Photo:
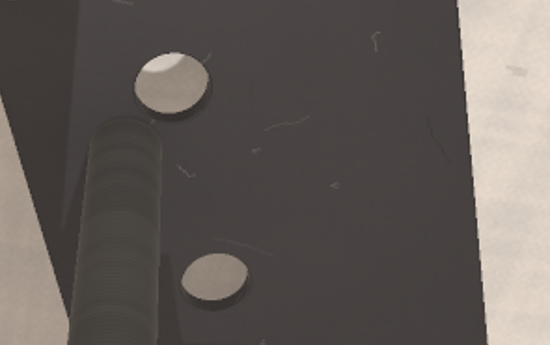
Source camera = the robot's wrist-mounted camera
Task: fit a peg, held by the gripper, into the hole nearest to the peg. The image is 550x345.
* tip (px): x=125, y=149
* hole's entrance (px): x=172, y=89
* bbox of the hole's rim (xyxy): [135, 54, 210, 123]
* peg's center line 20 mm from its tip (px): x=119, y=243
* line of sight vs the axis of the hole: 26°
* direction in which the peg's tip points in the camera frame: [0.05, -0.59, 0.81]
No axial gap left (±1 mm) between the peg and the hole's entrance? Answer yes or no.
yes
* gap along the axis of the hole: 0.7 mm
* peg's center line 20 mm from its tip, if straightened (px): x=136, y=233
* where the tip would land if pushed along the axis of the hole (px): x=125, y=146
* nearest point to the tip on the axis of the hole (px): x=173, y=91
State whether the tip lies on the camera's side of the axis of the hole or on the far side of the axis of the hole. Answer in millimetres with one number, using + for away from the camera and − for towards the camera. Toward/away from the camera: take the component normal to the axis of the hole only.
6.6
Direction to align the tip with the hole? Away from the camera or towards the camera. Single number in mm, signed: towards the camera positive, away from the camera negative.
6.6
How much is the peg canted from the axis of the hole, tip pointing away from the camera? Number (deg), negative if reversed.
-3
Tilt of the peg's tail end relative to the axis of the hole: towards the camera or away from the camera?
away
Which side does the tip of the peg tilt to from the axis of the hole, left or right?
right
